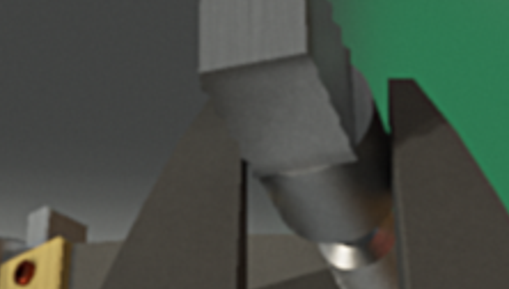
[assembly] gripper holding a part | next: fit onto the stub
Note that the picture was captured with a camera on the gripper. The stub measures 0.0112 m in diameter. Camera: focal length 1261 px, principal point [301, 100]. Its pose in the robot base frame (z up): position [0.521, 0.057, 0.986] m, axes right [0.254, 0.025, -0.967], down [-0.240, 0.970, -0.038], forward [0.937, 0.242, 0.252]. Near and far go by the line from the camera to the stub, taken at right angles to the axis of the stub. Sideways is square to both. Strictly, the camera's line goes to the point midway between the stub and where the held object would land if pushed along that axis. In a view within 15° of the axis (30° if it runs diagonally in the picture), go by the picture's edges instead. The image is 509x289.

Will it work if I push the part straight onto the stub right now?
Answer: Yes. It's lined up and straight, so slide it straight on.

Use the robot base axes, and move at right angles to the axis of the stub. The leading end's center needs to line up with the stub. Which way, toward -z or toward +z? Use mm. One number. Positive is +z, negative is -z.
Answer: 0.2

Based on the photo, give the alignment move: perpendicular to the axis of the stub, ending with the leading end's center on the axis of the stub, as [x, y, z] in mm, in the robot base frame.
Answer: [-0.2, 0.2, 0.2]

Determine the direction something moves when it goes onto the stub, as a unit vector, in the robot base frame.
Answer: [0.68, 0.73, -0.07]
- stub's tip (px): [353, 224]
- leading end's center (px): [338, 186]
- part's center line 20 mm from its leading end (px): [297, 101]
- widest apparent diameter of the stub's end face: 53 px
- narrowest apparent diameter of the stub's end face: 46 px
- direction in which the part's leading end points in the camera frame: [0.26, 0.54, 0.80]
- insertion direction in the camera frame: [0.25, 0.54, 0.80]
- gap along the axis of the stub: 9.9 mm
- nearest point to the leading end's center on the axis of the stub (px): [336, 188]
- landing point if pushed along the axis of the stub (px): [355, 222]
